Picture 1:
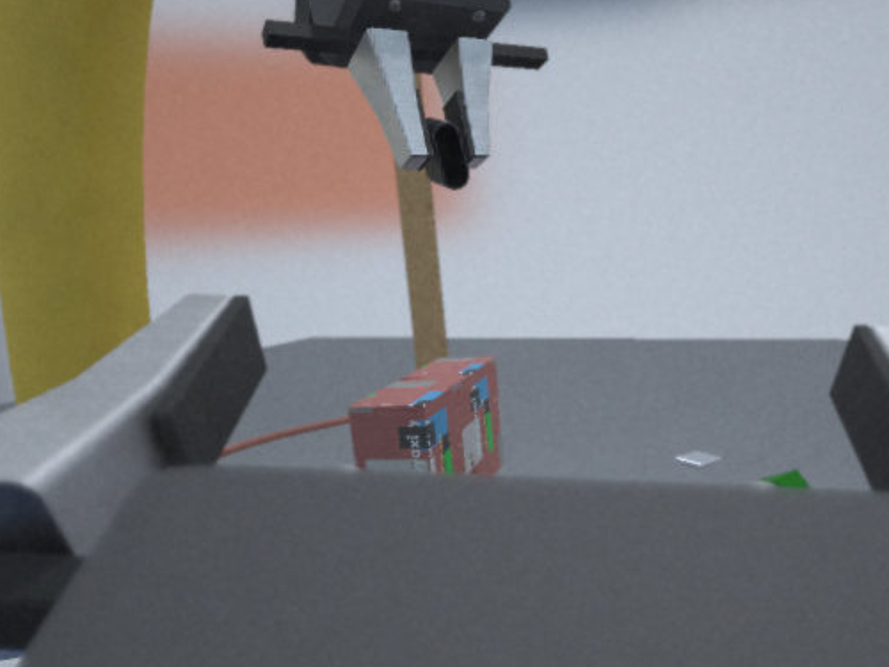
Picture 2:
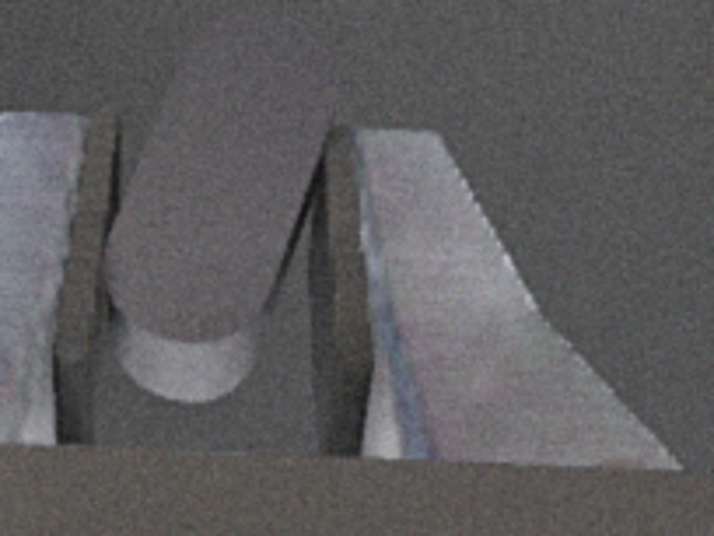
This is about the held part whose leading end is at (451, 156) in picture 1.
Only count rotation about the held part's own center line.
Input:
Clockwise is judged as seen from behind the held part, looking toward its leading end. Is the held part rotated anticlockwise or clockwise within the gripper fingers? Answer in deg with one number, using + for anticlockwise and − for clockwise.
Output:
-17.2
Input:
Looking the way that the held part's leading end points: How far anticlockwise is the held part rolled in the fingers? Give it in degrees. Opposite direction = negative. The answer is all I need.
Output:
-17.2
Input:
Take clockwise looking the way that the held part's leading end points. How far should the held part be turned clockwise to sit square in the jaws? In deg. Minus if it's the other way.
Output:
-17.2
